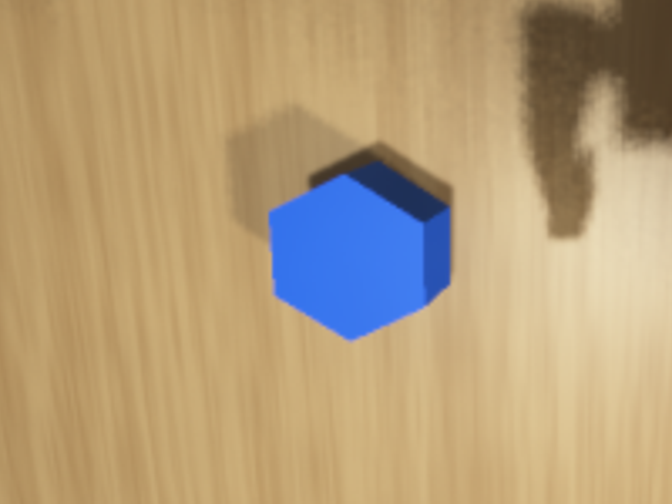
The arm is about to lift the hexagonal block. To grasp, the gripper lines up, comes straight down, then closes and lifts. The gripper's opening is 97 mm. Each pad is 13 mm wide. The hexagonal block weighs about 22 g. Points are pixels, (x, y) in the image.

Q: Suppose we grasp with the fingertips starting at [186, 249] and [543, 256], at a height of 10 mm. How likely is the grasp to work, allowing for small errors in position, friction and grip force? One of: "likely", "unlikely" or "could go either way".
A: likely
